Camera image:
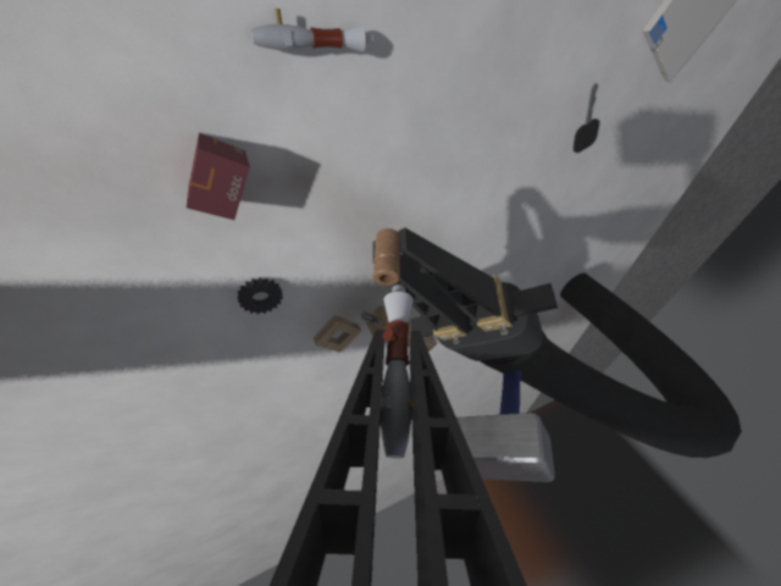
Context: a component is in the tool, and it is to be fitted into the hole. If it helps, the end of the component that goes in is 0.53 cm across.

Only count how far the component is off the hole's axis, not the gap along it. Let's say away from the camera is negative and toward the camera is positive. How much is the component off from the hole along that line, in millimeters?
-5.9 mm

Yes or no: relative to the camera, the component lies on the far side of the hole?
Yes

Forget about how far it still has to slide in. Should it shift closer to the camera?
Yes

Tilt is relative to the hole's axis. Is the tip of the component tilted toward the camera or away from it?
away

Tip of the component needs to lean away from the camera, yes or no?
No

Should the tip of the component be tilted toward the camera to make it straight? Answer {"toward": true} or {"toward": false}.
{"toward": true}

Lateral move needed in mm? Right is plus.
-5.4 mm
